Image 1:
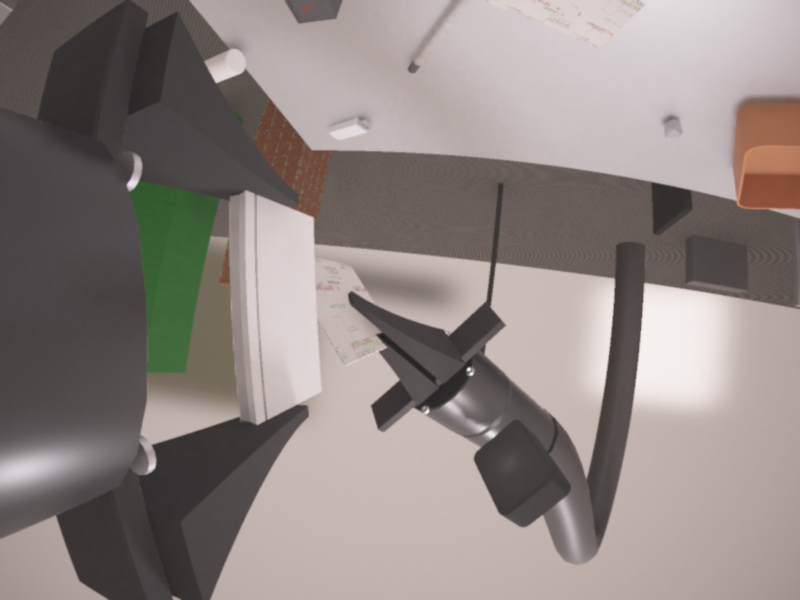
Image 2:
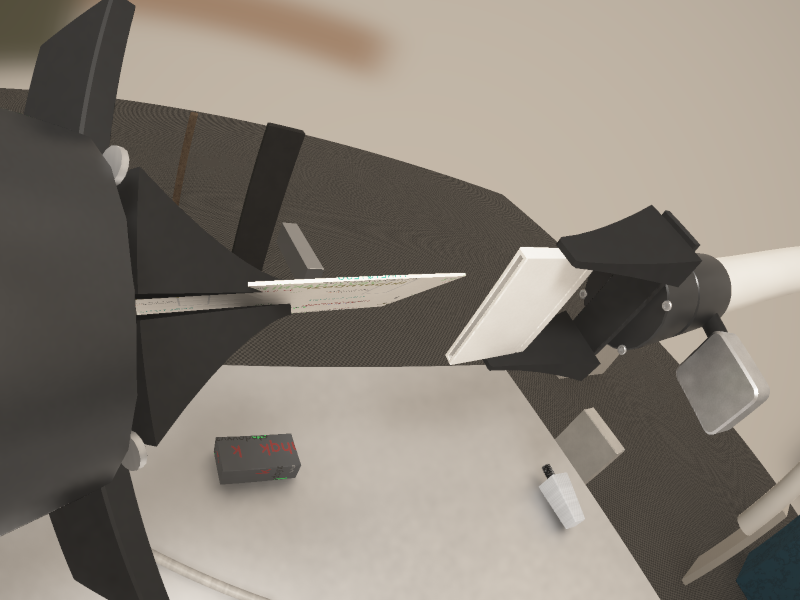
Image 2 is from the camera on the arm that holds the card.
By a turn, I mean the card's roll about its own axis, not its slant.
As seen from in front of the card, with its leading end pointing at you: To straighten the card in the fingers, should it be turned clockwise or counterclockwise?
counterclockwise

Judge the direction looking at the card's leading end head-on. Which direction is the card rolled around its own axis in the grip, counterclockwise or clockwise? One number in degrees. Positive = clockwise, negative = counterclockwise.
9.2
